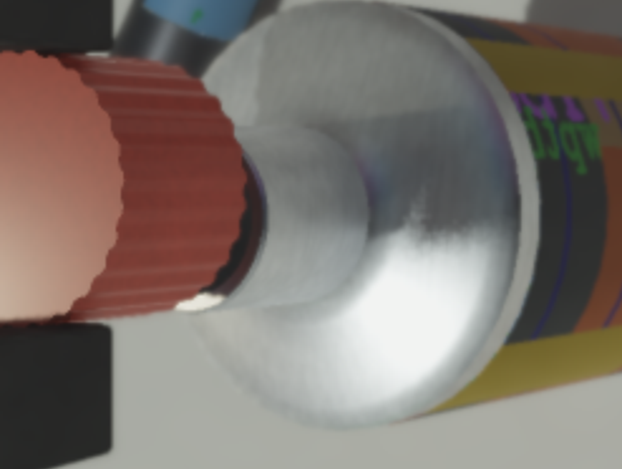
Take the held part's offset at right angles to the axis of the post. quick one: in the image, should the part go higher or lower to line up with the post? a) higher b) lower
b
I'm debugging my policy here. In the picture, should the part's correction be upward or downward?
Downward
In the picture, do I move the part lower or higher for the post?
Move it lower in the picture.
